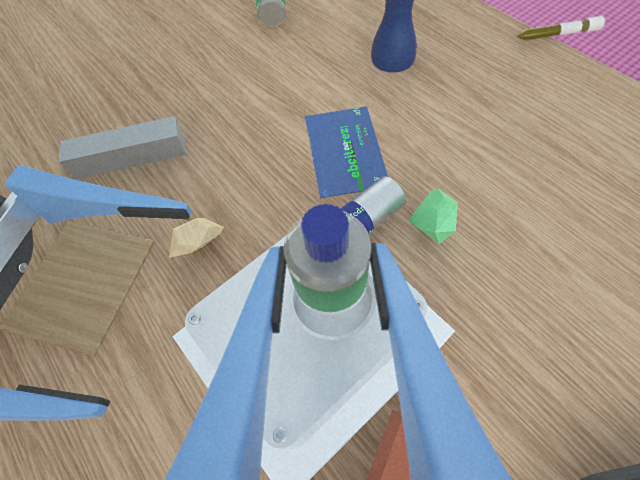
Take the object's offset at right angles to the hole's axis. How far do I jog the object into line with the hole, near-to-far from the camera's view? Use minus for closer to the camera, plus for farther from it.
+1.8 mm
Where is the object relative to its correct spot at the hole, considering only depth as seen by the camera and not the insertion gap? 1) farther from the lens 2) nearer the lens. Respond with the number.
2
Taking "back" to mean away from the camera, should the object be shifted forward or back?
back
